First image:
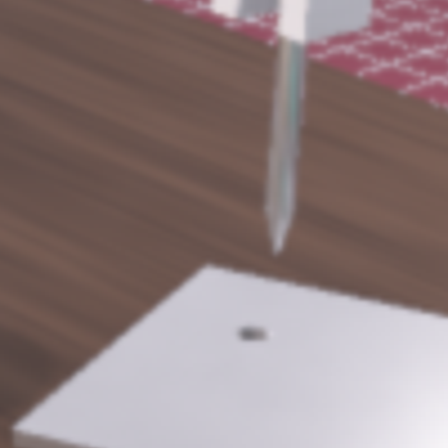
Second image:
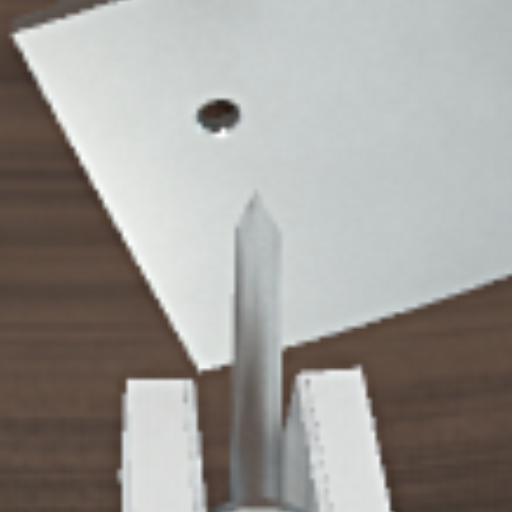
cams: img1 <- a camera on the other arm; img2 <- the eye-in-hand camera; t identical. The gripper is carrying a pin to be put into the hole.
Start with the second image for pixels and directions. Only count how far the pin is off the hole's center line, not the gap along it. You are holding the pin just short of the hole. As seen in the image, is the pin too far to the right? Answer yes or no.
Yes
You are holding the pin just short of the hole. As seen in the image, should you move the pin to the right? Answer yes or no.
No
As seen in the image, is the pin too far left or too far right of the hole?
Too far right
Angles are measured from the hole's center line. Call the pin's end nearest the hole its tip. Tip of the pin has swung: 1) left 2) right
2
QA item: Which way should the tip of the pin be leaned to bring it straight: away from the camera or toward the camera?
The tip should be leaned 10° toward the camera.
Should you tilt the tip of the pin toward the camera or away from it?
toward
